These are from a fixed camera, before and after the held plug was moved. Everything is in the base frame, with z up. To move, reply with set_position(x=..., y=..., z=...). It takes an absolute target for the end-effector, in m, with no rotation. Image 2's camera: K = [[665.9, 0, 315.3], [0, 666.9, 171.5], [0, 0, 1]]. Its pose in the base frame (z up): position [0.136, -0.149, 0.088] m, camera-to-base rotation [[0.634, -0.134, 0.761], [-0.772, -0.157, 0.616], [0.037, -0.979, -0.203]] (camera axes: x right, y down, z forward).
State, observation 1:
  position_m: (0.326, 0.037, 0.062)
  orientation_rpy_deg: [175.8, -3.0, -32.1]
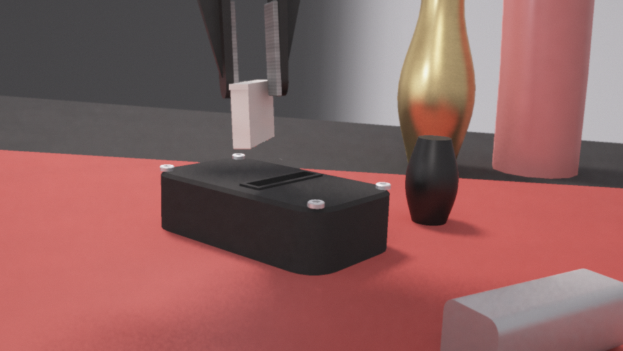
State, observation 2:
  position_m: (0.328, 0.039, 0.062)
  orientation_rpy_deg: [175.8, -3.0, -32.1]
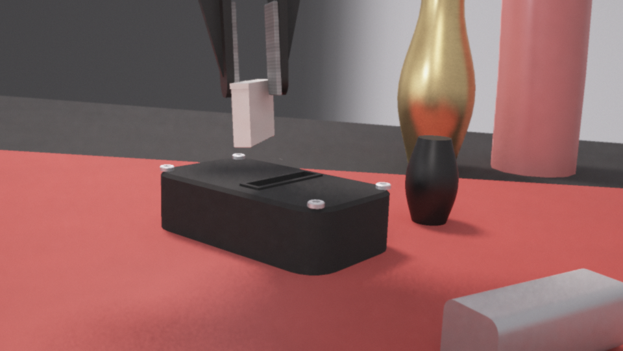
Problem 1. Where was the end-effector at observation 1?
(0.326, 0.037, 0.062)
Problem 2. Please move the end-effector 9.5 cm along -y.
set_position(x=0.328, y=-0.056, z=0.062)
